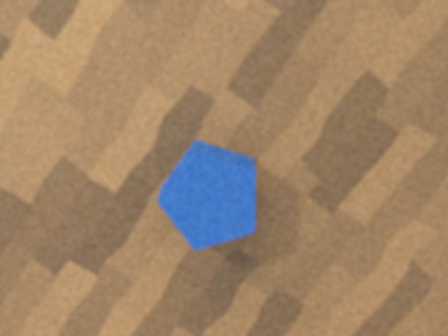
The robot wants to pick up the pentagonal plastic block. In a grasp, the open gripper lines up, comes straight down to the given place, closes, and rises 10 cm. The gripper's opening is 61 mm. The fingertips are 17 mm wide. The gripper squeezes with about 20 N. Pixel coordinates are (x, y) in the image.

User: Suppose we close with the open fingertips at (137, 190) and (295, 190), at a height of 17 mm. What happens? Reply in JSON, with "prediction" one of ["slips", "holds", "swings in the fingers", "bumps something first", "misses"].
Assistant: {"prediction": "holds"}
